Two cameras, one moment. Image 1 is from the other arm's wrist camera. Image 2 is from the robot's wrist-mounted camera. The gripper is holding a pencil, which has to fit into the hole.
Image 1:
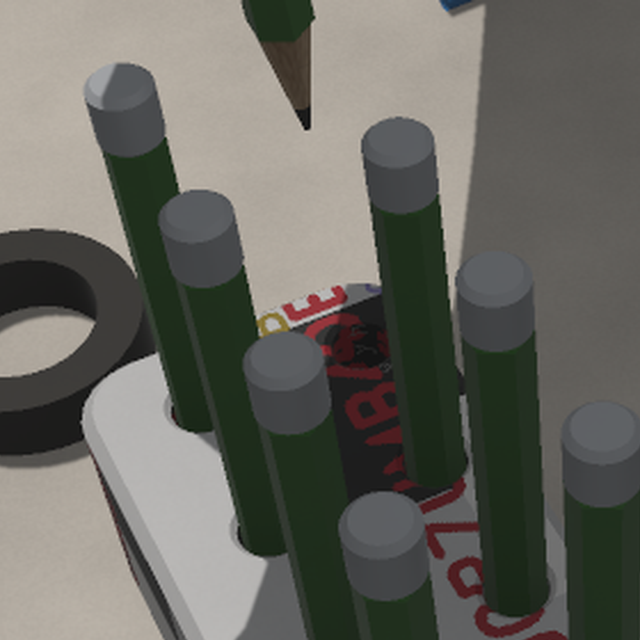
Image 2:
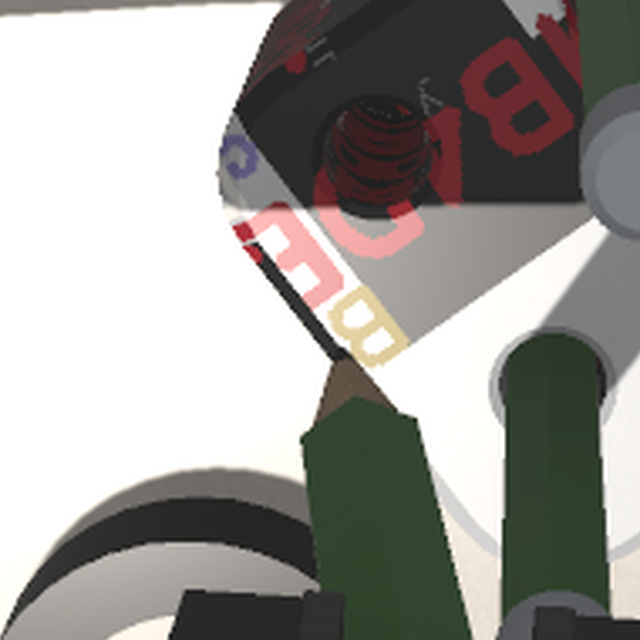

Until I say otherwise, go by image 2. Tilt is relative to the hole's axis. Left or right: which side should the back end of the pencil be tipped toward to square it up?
Left

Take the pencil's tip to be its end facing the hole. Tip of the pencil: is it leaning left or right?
Left.

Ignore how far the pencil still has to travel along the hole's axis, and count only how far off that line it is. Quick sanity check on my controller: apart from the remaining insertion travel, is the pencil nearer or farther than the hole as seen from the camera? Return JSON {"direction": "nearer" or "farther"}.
{"direction": "farther"}

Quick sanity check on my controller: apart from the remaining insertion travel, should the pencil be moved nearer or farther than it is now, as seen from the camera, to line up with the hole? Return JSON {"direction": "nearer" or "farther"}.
{"direction": "nearer"}
